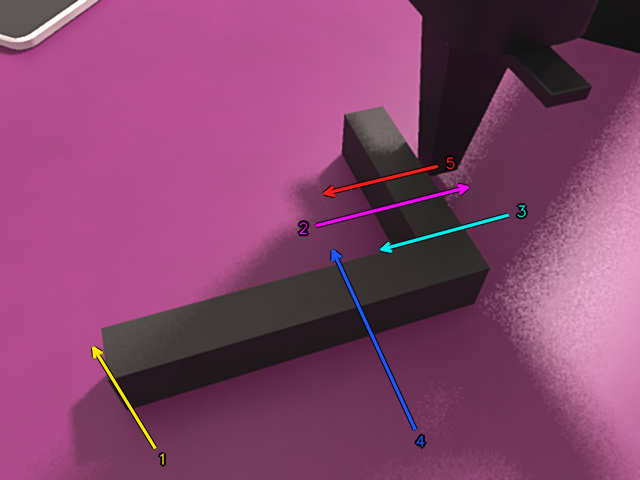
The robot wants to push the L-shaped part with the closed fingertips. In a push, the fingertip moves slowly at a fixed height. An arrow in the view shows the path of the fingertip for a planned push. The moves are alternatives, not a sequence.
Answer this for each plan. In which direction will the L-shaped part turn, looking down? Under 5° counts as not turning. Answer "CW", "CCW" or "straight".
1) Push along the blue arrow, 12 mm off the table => straight
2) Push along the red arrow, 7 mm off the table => CCW
